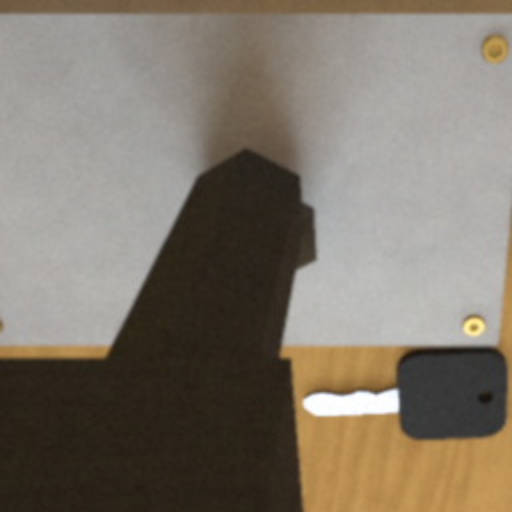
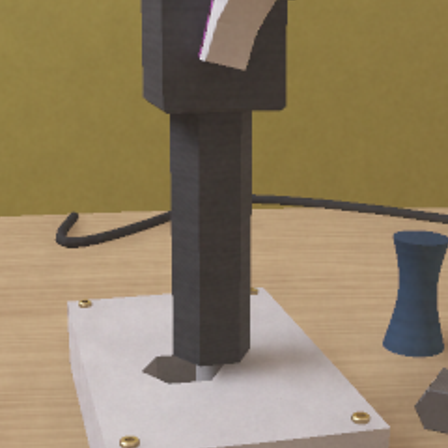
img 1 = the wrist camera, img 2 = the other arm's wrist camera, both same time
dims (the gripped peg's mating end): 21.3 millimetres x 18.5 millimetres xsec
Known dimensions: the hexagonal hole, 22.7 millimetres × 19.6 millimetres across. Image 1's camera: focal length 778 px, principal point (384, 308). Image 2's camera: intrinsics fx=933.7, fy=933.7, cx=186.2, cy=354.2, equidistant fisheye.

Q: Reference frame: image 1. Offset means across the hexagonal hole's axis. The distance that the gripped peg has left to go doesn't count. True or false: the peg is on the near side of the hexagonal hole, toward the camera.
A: True
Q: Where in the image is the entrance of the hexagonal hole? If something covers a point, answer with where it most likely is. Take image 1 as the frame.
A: (264, 234)
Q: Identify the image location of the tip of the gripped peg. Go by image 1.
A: (251, 203)
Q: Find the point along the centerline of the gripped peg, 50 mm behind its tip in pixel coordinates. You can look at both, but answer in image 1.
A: (196, 369)
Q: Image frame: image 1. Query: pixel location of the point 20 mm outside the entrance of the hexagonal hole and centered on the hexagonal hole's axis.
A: (249, 288)
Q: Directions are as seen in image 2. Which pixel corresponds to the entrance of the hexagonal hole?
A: (183, 368)
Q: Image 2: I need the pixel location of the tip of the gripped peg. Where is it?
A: (211, 352)
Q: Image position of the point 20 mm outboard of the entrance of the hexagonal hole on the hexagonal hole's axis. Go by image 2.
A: (182, 297)
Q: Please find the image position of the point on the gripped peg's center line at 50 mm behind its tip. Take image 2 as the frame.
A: (211, 169)
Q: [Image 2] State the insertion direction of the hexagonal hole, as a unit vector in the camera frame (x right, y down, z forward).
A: [0.01, 0.93, 0.37]
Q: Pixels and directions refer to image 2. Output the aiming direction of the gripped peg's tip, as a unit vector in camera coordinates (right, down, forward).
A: [0.01, 0.93, 0.37]
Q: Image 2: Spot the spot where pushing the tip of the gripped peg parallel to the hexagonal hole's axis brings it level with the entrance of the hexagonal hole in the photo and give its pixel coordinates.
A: (211, 363)
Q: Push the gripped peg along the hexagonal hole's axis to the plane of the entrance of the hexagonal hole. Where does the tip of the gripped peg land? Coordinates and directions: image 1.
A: (254, 195)
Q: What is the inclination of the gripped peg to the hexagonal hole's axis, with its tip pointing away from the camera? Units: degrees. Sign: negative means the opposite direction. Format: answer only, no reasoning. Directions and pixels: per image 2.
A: 0
